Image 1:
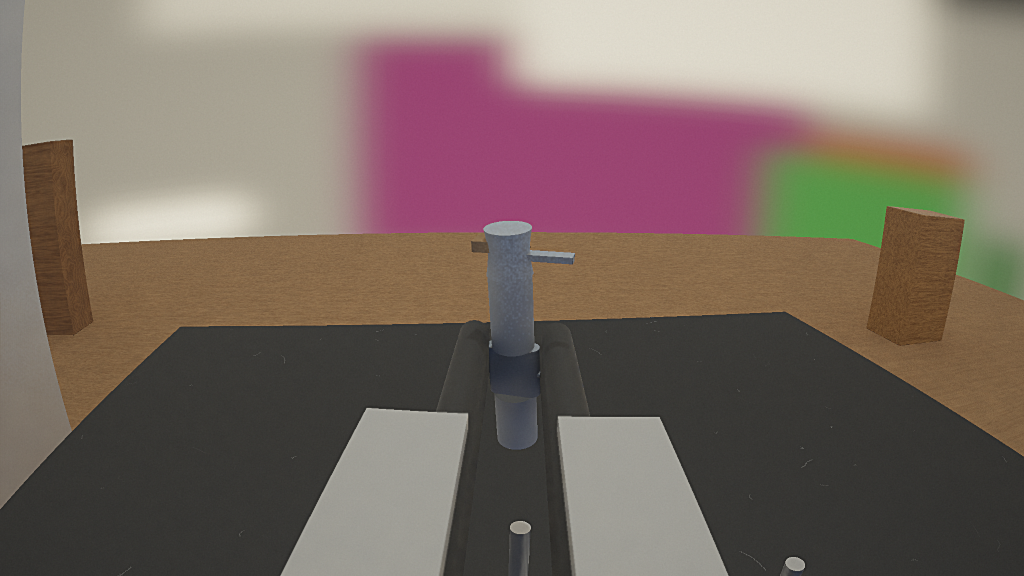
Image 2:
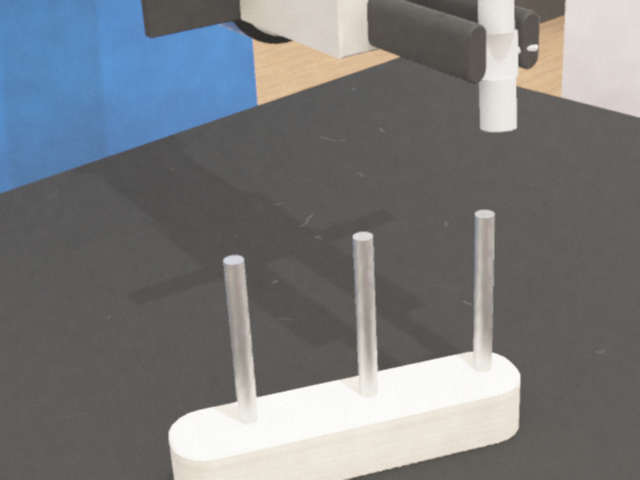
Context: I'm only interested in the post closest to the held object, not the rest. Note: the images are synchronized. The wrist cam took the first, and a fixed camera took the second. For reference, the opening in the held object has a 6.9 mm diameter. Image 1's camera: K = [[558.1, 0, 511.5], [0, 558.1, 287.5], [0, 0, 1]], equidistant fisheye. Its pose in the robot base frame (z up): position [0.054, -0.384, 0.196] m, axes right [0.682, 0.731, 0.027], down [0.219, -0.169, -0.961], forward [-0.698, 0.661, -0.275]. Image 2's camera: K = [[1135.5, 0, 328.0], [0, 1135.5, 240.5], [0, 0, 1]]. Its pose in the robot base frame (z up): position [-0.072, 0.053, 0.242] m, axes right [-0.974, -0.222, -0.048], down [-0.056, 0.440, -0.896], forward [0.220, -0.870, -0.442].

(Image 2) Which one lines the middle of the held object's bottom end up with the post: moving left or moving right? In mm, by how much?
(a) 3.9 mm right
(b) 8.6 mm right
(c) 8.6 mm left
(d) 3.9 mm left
d
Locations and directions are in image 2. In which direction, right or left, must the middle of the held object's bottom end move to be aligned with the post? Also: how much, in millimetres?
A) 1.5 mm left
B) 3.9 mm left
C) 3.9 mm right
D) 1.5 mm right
B
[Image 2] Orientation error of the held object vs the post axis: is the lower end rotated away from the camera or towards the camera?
Towards
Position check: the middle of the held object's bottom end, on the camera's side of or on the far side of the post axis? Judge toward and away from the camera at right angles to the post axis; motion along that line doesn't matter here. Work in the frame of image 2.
Camera's side
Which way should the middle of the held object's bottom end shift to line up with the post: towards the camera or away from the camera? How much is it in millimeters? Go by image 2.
Away, 1.6 mm
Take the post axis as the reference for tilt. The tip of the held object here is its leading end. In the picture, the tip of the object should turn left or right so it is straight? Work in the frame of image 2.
left
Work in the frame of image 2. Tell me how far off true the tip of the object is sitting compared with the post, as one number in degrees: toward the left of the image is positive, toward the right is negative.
-2°
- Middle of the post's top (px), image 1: (520, 527)
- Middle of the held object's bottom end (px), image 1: (517, 437)
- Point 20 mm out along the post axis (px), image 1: (522, 475)
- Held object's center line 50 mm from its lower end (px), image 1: (509, 275)
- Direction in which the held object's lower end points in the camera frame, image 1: [0.04, 0.92, 0.40]
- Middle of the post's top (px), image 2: (484, 213)
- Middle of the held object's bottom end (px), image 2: (498, 128)
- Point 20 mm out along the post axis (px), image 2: (485, 157)
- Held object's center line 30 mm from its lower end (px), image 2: (496, 33)
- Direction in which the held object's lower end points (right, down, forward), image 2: [0.07, 0.95, 0.30]
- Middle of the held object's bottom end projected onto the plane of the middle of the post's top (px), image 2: (496, 216)
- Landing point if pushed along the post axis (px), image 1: (514, 519)
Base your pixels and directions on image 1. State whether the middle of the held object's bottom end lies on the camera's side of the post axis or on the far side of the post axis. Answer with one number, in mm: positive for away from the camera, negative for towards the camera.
3.7
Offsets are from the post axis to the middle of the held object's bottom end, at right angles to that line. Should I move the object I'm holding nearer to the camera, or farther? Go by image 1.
I should move it nearer.
